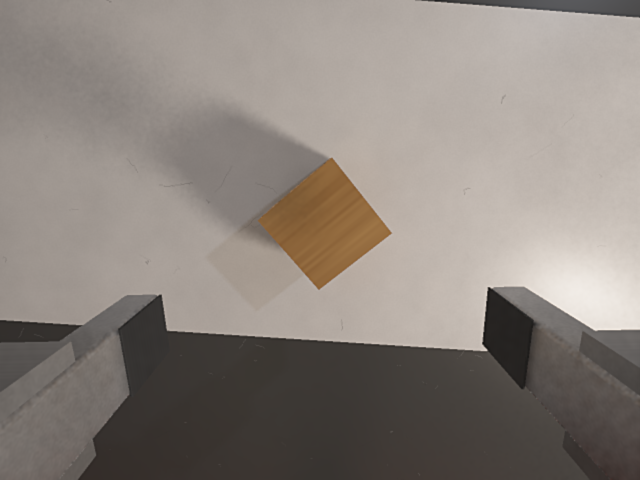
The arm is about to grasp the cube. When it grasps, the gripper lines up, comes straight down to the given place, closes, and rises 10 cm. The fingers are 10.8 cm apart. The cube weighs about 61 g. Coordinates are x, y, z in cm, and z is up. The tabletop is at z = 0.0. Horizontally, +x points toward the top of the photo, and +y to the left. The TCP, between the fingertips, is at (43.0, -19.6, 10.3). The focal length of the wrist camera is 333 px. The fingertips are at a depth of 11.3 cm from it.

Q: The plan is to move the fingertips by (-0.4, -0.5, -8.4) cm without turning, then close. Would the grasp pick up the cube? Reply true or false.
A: false

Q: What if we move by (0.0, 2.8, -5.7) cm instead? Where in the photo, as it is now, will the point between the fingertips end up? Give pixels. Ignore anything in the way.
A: (268, 267)

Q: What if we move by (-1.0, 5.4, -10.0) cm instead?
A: (238, 260)

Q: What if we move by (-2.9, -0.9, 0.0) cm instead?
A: (349, 393)

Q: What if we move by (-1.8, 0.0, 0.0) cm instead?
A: (324, 366)
